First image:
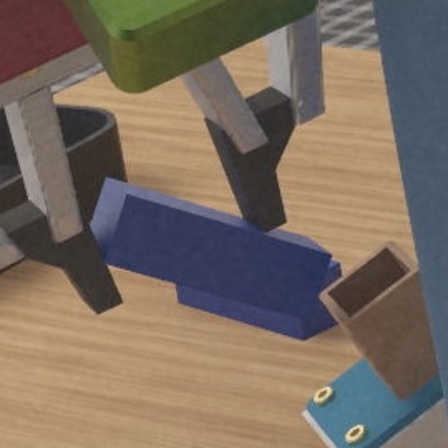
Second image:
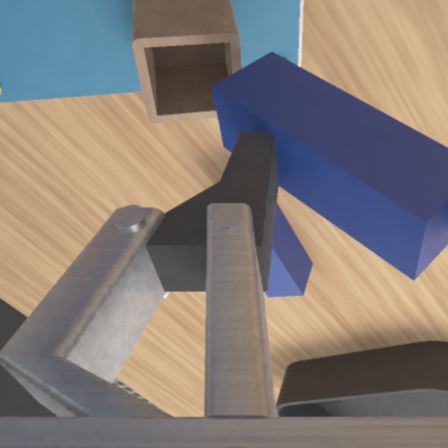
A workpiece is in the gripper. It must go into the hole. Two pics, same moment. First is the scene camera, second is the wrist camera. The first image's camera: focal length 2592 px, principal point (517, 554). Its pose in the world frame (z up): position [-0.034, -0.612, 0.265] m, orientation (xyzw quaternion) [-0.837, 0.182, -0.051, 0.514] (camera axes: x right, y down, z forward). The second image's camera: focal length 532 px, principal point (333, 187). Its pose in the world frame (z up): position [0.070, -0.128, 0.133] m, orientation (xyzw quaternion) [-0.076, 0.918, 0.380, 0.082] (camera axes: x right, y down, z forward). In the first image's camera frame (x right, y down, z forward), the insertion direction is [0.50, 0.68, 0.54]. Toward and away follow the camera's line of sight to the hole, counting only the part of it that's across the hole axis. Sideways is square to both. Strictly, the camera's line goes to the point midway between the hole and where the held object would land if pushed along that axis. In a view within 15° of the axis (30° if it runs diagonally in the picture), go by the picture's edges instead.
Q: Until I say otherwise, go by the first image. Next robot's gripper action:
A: Swing the workpiece's back end 34.0 degrees right and 4.2 degrees farther from the camera, pivoting on its tip. Roll it 4.5 degrees clockwise, as seen from its back end. Move the workpiece 11 mm right and 2 mm farther from the camera. Then slide it straight in.
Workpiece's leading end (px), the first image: (308, 279)
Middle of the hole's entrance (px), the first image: (368, 281)
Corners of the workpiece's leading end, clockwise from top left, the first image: (308, 237), (332, 254), (309, 321), (285, 302)
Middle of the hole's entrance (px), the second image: (192, 80)
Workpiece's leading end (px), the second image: (247, 100)
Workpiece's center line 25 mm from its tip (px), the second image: (333, 153)
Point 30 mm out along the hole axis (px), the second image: (202, 170)
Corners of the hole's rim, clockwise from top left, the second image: (143, 47), (230, 42), (234, 109), (157, 115)
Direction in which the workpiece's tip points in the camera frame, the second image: [-0.75, -0.49, 0.45]
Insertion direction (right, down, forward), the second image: [-0.24, -0.70, 0.67]
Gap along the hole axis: 11 mm
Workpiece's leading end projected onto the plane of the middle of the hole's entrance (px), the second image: (241, 72)
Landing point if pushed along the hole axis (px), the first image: (333, 311)
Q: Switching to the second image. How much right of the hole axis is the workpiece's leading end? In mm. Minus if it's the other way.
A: +11
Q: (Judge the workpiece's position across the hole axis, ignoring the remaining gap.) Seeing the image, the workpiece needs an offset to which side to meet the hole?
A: The left
